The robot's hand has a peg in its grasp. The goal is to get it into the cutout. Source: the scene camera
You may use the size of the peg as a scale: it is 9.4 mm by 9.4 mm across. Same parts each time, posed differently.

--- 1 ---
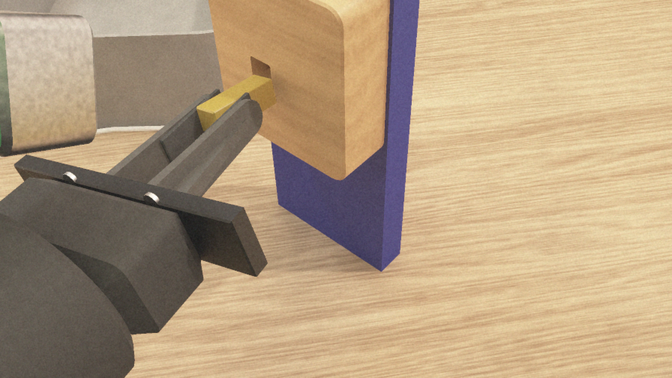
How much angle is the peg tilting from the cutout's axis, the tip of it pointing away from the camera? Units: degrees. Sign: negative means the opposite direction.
+3

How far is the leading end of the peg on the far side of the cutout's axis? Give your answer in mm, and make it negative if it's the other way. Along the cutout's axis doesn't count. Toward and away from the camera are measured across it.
-2

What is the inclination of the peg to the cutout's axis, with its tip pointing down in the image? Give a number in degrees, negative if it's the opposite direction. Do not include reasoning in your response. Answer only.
+3

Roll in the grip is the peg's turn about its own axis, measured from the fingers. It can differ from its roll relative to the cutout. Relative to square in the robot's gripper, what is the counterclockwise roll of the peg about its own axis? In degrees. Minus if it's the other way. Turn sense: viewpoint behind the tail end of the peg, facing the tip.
-1

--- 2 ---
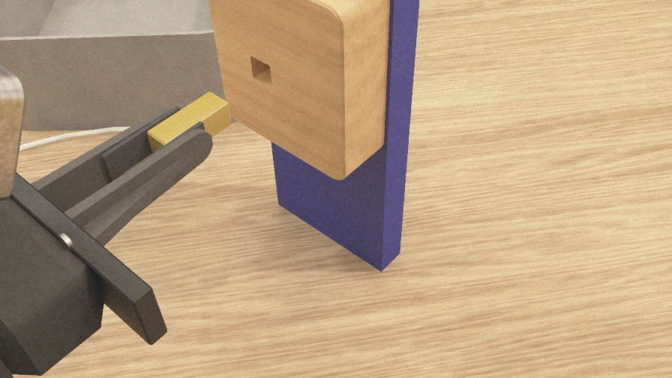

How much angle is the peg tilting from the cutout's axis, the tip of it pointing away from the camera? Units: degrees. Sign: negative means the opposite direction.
0

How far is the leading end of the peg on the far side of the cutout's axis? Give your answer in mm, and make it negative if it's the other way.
-2

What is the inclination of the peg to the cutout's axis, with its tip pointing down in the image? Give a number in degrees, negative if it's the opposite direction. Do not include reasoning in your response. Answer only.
0

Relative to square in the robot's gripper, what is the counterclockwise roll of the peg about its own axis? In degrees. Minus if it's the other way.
+1

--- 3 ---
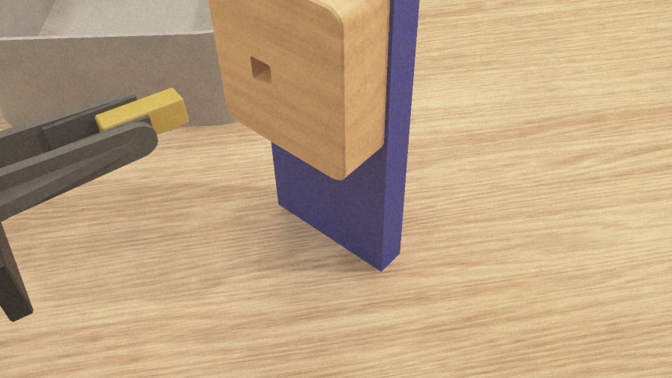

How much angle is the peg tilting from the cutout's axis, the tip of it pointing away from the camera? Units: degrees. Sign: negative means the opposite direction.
-13

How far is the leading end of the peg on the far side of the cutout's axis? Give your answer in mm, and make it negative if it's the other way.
+1

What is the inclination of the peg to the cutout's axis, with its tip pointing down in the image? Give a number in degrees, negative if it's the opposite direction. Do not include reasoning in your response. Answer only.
+12

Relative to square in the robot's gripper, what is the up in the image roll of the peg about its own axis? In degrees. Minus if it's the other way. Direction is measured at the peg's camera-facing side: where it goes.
+9

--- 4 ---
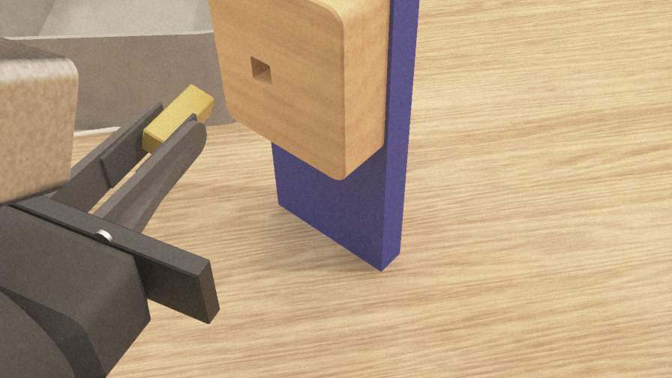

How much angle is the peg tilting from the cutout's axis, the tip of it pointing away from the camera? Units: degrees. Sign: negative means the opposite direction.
+13

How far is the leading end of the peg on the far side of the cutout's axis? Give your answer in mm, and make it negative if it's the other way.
+3

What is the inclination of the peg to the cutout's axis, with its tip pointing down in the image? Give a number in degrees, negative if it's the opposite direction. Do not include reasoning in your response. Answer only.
-10

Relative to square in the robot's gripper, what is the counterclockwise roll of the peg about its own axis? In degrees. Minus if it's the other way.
-21

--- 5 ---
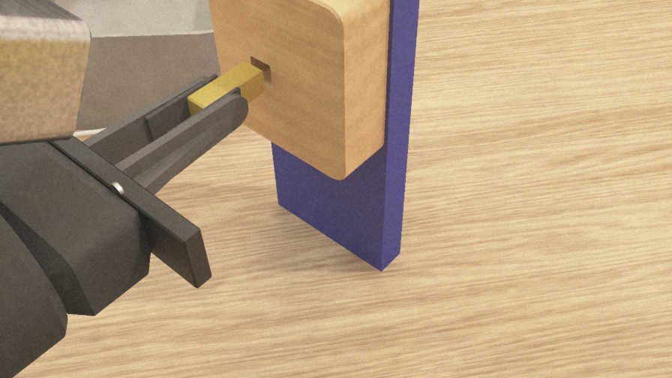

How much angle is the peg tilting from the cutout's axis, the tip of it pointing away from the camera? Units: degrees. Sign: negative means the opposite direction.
0

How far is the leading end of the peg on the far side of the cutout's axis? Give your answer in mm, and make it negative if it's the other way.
0

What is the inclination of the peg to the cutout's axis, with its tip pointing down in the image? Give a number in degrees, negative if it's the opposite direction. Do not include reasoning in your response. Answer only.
0

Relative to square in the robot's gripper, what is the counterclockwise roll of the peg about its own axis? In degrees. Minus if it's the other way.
0

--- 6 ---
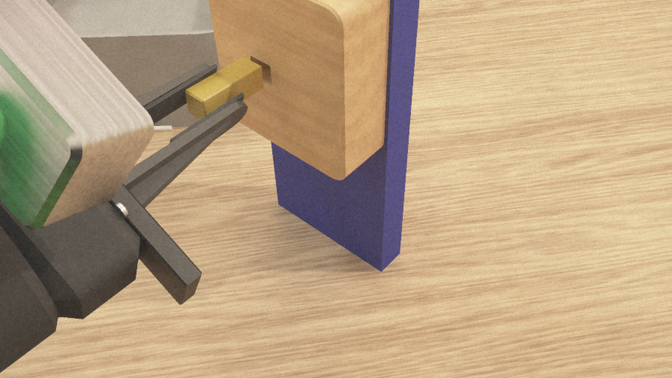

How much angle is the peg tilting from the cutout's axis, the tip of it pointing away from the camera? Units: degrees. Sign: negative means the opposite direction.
+1

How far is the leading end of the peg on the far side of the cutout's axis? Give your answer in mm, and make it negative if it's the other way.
-1

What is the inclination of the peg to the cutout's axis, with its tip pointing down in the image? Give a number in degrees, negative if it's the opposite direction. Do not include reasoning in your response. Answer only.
+2

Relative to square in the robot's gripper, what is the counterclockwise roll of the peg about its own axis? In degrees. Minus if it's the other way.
+26

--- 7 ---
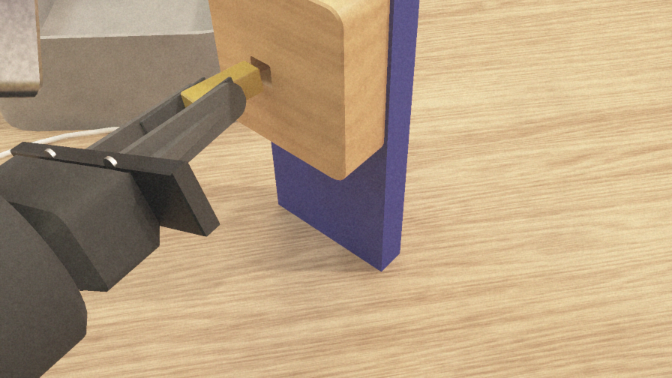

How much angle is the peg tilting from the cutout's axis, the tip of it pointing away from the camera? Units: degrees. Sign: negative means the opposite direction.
-8

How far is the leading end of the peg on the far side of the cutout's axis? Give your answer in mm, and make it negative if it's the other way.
+1

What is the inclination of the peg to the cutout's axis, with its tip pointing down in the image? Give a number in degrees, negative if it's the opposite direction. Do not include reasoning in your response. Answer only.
+5

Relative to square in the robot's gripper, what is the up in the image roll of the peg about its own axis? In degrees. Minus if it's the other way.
-15
